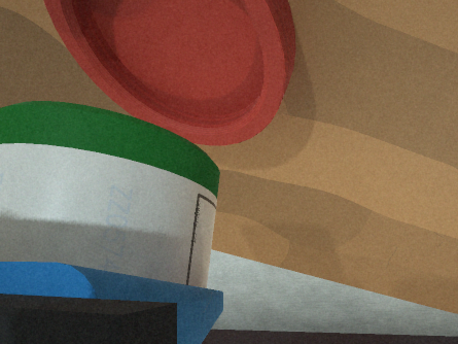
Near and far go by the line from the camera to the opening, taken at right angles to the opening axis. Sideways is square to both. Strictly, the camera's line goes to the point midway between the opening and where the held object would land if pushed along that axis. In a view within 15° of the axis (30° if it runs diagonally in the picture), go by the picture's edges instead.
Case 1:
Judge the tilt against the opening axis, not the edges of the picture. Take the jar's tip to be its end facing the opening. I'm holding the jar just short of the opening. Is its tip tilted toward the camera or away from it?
Toward the camera.
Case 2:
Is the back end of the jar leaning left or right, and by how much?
Right, 21.8°
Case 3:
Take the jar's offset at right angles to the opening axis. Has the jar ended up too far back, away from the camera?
Yes
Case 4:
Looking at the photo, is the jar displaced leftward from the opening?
No
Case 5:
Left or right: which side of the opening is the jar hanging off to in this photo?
right
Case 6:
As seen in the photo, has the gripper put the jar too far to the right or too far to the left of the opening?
It has put it too far to the right.
